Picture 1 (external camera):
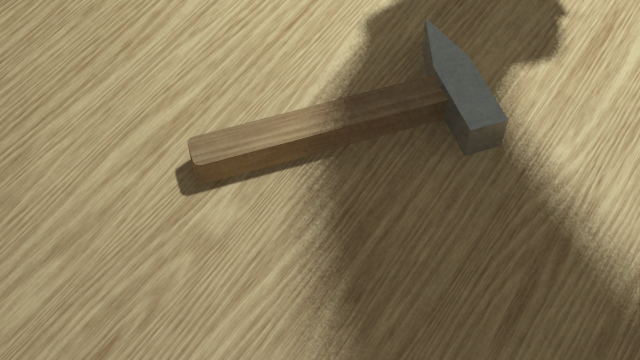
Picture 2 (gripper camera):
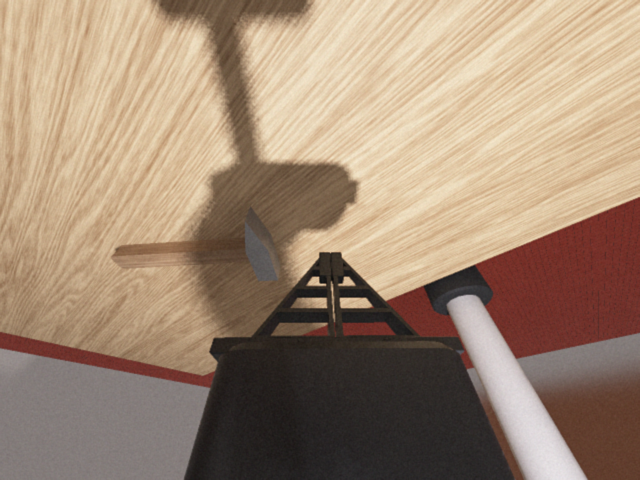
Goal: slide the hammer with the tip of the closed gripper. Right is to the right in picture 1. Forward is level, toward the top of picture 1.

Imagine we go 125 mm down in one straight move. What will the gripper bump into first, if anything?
The table
